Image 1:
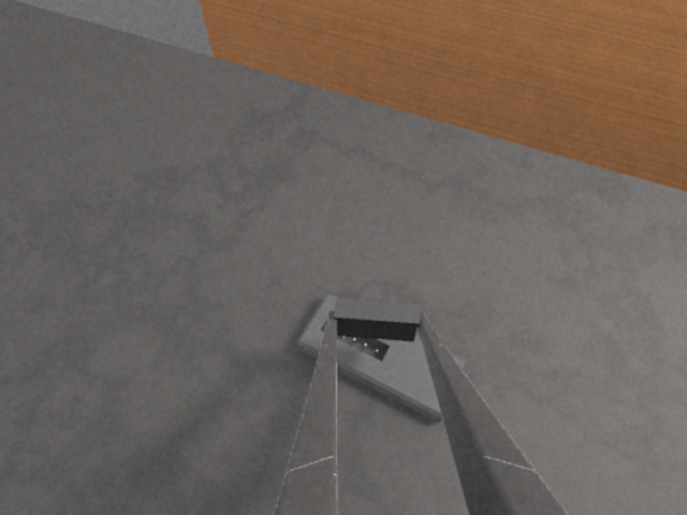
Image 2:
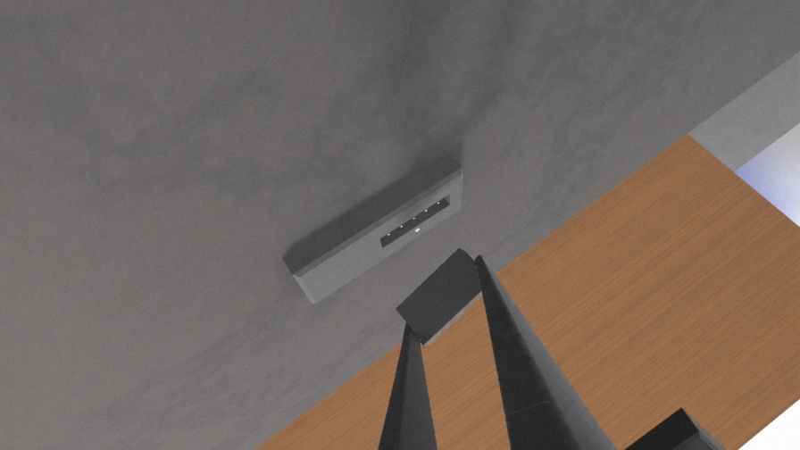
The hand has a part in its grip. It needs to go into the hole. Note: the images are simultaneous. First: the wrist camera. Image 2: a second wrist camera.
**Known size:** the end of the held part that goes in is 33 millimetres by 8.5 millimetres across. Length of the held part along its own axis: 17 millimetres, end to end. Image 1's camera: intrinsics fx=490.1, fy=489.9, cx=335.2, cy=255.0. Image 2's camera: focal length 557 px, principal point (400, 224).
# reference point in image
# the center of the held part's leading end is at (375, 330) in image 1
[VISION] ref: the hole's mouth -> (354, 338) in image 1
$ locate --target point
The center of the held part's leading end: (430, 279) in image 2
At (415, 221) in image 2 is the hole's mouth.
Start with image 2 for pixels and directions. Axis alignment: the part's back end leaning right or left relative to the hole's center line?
right
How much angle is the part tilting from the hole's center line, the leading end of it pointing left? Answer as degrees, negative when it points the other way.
4
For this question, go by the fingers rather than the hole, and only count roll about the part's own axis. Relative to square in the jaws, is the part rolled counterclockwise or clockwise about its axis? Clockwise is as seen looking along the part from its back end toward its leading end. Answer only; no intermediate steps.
clockwise
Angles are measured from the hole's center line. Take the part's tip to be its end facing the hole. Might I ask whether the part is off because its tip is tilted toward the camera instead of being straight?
Yes
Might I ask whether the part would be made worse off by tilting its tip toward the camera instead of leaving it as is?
Yes
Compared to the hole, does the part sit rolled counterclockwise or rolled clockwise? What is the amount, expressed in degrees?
counterclockwise, 22°
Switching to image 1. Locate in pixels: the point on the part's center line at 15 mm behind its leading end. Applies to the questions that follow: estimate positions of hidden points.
(376, 313)
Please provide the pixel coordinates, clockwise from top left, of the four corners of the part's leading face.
(339, 319), (414, 324), (414, 342), (337, 336)
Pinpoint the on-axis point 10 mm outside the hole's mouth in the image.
(355, 330)
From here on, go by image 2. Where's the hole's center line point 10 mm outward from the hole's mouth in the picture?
(430, 239)
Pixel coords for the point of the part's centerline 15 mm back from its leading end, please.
(456, 309)
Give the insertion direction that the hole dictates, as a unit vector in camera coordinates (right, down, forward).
[-0.56, -0.71, 0.42]
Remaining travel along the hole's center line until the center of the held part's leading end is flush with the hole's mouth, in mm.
23.8 mm
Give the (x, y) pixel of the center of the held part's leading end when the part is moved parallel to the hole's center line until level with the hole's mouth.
(394, 233)
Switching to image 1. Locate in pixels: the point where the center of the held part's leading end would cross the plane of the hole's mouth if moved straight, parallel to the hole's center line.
(372, 349)
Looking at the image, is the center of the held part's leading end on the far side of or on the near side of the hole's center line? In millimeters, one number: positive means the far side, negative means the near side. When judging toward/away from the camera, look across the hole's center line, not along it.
-4.3
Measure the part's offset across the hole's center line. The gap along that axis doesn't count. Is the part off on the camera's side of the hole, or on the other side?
the camera's side
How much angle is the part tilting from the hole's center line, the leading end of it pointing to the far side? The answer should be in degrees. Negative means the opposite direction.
-6
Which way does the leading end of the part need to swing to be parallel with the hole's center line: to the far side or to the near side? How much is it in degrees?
far side, 6°
